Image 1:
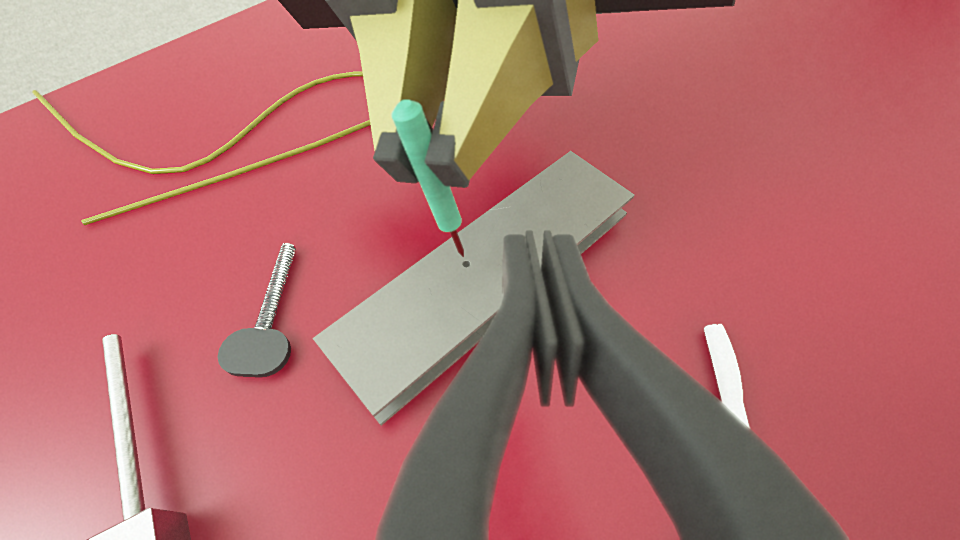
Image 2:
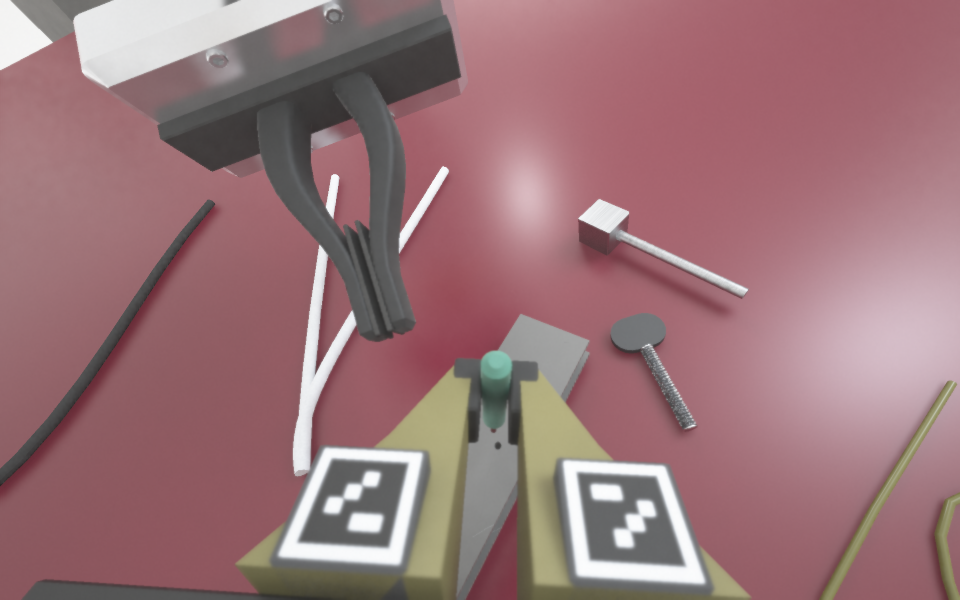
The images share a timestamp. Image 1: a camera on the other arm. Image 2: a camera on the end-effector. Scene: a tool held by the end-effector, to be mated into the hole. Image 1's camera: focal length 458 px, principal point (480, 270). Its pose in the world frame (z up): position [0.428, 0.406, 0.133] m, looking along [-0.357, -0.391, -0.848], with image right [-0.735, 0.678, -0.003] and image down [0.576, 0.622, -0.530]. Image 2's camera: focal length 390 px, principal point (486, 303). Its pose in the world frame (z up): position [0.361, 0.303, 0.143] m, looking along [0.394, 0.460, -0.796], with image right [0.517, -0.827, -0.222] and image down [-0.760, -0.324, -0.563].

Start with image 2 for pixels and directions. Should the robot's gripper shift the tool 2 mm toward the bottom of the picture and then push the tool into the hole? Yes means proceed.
No. Swing the tool's back end 13° to the left, pivoting on its tip. Then make that move, and slide it straight in.
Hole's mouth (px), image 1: (466, 263)
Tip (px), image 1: (463, 257)
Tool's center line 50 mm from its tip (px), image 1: (408, 116)
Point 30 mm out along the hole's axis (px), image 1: (463, 201)
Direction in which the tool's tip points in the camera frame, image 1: [0.21, 0.58, 0.79]
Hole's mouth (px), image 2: (497, 445)
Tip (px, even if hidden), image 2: (493, 432)
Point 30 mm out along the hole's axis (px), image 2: (475, 415)
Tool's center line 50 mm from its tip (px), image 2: (496, 366)
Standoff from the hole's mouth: 7 mm
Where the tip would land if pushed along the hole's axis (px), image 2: (497, 438)
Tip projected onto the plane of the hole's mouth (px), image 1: (464, 269)
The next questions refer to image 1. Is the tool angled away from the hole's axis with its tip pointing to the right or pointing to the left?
Right
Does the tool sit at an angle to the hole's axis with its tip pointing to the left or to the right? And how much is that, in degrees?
Right, 12°
